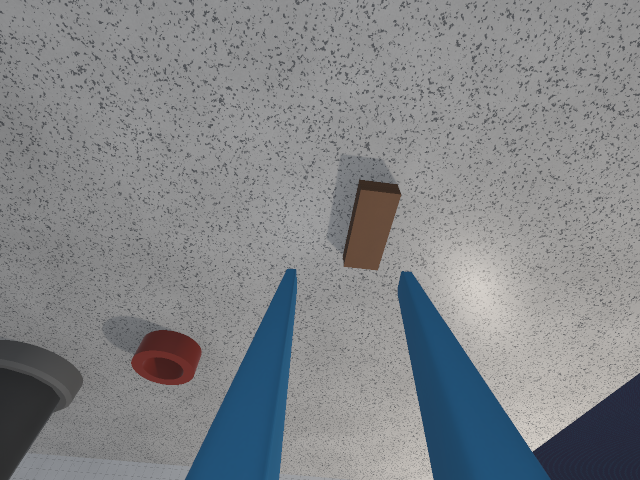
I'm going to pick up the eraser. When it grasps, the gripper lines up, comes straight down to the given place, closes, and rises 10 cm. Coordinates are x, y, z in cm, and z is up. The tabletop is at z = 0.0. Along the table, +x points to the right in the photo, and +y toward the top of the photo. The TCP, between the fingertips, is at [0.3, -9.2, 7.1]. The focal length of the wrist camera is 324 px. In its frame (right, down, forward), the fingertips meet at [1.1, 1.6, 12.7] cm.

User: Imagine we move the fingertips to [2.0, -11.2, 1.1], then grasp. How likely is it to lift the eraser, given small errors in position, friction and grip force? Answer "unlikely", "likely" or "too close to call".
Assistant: too close to call
